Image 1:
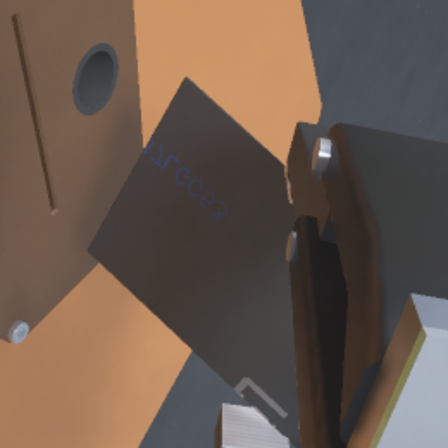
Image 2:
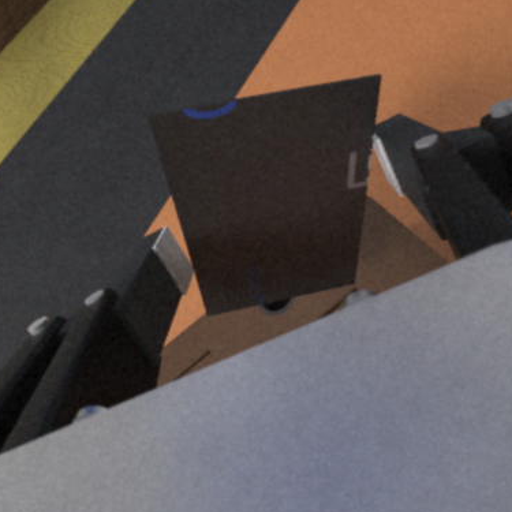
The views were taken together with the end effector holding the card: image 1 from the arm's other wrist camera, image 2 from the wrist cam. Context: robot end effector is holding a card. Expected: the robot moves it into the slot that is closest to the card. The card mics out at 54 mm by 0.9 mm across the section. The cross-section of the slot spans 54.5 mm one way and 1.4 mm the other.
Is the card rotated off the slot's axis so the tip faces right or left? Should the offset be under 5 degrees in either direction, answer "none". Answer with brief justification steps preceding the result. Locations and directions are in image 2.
Tip at [282, 299]
50 mm back along its center line: [275, 203]
If it were straight, that would be at [214, 224]
The difference has a component of 56.6 px right
At about 3.32 px/mm, that's 56.6 / 3.32 = 17.0 mm
Its tail end leans asin(17.0 / 50) = 20° that way, so its tip points left
Answer: left
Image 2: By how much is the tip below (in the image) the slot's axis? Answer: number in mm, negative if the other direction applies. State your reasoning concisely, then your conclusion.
Tip at [282, 299], slot at [304, 332]
Gap along the axis ≈ 25.9 mm
Pushed straight in, it lands at [306, 326]
Its miss has a component of 5.3 px up in the image
Scale that way ≈ 2.4 px/mm
Offset = 5.3 / 2.4 = 2.2 mm
Answer: -2.2
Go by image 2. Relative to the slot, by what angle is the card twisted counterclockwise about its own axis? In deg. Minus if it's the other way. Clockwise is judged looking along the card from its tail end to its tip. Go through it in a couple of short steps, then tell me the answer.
Across its tip, its midline runs from [211, 315] to [350, 283]
Matched to the slot, that would run from [218, 334] to [340, 266]
So it's rolled about 19° clockwise
Answer: -19
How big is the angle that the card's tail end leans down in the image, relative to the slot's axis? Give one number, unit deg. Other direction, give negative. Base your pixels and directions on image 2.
-6
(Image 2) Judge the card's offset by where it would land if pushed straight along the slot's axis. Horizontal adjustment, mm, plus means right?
-1.3 mm
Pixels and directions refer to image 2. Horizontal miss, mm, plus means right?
1.3 mm
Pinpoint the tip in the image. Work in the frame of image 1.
[131, 172]
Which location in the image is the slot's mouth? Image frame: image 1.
[38, 125]
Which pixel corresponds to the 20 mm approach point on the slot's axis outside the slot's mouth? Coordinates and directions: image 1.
[106, 157]
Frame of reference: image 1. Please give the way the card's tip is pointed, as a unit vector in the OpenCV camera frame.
[-0.73, -0.68, 0.07]
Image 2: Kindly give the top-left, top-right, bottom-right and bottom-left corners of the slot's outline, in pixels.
[251, 374], [354, 288], [356, 290], [252, 377]
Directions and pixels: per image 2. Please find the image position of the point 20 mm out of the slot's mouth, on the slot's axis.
[285, 312]
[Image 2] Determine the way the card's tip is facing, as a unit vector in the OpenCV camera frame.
[0.05, 0.67, 0.74]
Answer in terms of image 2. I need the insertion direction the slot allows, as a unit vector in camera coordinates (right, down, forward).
[0.39, 0.55, 0.74]
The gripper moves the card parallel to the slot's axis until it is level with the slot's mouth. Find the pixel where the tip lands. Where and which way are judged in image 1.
[42, 131]
